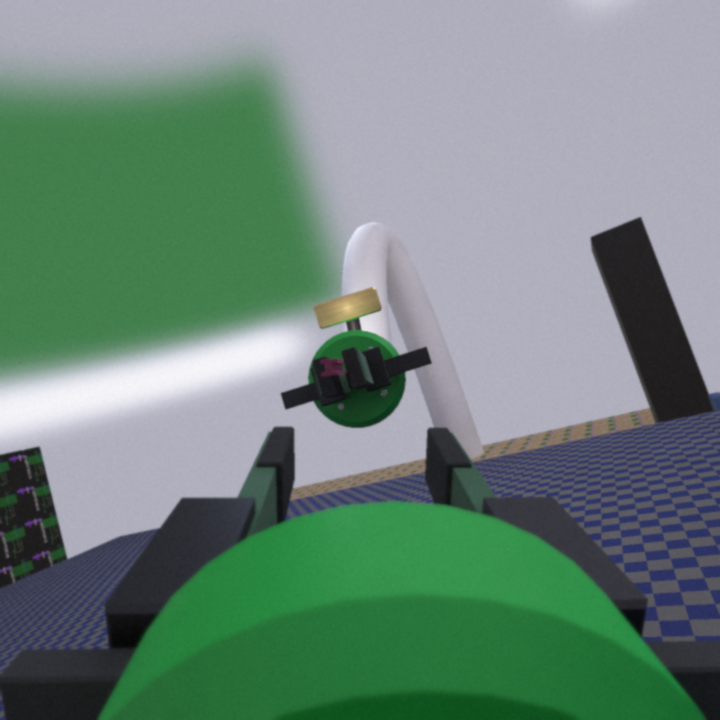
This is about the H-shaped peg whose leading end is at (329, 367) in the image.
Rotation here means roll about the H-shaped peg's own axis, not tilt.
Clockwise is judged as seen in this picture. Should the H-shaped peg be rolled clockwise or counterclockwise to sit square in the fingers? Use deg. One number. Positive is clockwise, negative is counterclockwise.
-11.4
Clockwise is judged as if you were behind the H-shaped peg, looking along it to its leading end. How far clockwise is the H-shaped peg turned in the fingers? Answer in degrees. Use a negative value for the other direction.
-11.4
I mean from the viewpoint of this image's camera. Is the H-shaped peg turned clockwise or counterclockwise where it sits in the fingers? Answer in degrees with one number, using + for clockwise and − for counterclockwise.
11.4
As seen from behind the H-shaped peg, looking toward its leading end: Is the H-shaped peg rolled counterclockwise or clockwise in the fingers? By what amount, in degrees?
11.4° counterclockwise
